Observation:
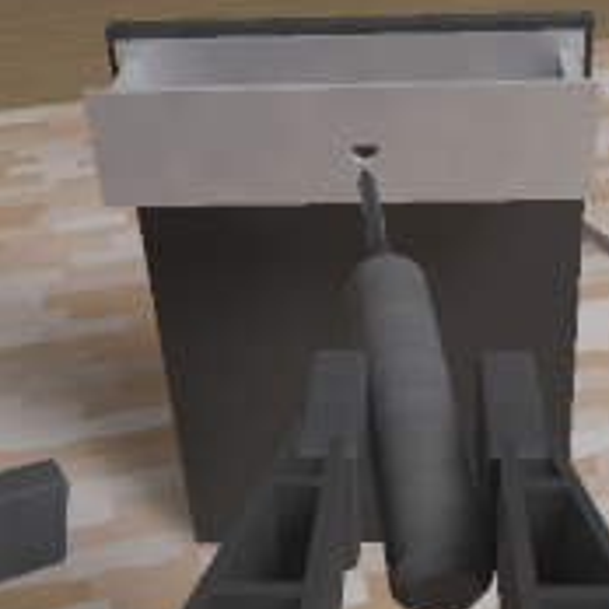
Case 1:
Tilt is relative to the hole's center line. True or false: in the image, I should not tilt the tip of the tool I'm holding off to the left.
True
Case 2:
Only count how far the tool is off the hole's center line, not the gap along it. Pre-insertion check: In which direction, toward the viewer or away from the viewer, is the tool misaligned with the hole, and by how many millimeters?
Away from the viewer, 1 mm
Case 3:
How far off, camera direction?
1 mm too far from the camera.
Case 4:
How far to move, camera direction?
1 mm toward the camera.
